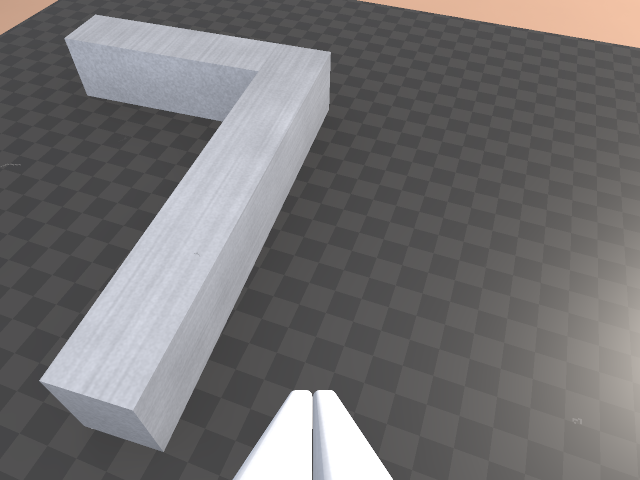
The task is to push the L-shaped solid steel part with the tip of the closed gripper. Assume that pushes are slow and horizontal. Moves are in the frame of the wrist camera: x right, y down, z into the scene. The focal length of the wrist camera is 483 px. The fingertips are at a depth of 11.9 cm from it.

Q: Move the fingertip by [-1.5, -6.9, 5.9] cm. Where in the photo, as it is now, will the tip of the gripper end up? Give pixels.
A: [275, 162]

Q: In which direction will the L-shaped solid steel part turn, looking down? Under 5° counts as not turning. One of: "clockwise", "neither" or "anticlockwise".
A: neither
